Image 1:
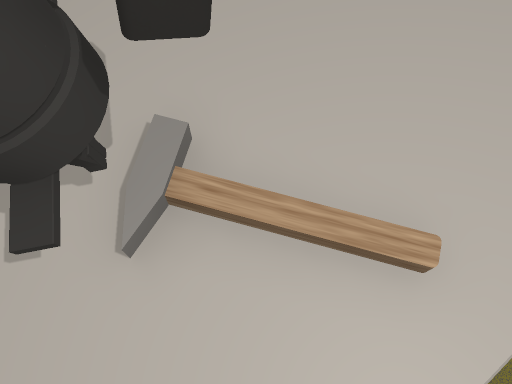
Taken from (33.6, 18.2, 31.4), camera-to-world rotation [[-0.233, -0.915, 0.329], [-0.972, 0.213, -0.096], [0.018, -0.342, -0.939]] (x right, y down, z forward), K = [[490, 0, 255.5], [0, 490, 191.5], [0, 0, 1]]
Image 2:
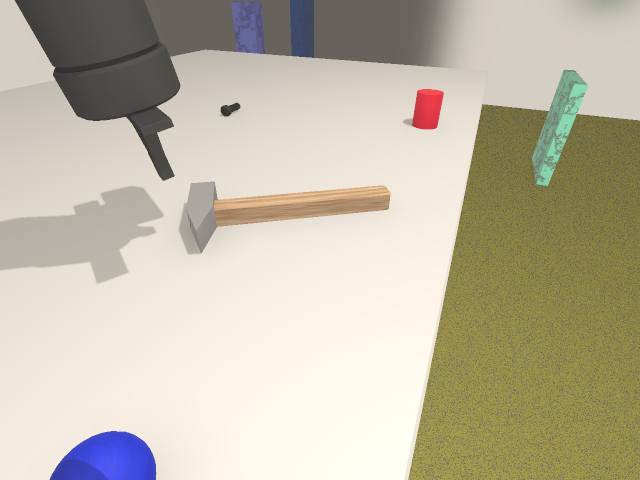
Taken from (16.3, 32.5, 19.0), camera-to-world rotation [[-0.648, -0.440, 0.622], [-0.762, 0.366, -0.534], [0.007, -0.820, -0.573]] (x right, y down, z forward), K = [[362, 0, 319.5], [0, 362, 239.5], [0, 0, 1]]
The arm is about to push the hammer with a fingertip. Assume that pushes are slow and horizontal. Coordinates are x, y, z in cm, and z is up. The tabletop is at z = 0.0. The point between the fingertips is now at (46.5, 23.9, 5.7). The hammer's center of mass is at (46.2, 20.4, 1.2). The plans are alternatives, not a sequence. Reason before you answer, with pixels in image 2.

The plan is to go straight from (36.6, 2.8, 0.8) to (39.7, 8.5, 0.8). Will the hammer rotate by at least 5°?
Center of mass: (214, 209)
Path: (407, 195) to (348, 200)
The line of the push goes through the center of mass.
That leaves almost no lever to turn it.
Answer: No

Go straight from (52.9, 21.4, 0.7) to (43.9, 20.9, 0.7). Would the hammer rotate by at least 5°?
Center of mass: (214, 209)
Path: (177, 192) to (222, 224)
Looking along the push, its line passes 0.6 cm right of the center of mass.
The fingertip meets that side 58° from head-on, so it slides along it, and the force ends up near the center of mass.
Answer: No.

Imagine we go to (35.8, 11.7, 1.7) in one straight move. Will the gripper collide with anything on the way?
Path of the gripper's tip: (167, 176) to (353, 218)
Height above the table: 5.7 cm to 1.7 cm
Nothing is in the way.
Answer: No.
